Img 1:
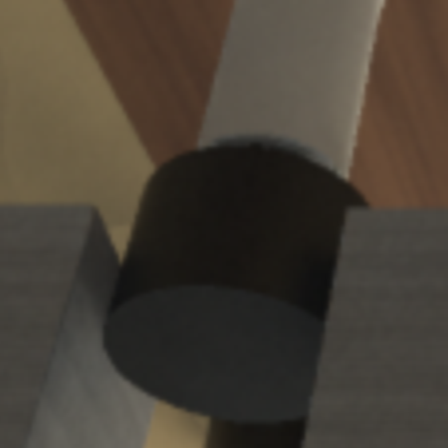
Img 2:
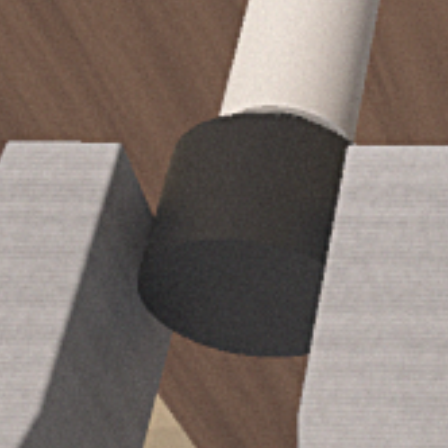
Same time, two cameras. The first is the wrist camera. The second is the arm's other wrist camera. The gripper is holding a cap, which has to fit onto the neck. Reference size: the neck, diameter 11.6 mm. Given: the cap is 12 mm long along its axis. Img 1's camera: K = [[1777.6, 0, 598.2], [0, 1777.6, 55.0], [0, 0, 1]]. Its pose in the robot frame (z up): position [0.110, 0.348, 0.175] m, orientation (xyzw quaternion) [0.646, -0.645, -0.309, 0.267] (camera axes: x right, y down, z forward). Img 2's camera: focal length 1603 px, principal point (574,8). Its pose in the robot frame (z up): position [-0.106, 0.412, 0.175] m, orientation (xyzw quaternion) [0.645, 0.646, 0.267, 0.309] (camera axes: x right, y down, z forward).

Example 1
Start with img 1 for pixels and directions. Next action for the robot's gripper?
It's lined up and straight, so slide it straight on.
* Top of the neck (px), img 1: (268,183)
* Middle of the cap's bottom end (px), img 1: (260,216)
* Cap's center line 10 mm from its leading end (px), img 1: (235,329)
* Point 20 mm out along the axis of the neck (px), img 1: (216,414)
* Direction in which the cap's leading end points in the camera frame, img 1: [0.06, -0.74, 0.67]
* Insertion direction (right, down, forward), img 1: [0.05, -0.74, 0.67]
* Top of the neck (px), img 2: (283,146)
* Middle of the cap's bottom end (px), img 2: (276,174)
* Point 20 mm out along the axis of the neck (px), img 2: (237,353)
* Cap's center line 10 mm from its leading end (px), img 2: (254,276)
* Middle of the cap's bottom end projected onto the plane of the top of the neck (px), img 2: (283,145)
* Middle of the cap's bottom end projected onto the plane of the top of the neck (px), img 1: (268,183)

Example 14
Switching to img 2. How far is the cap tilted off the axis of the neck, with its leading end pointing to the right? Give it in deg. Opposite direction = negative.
0
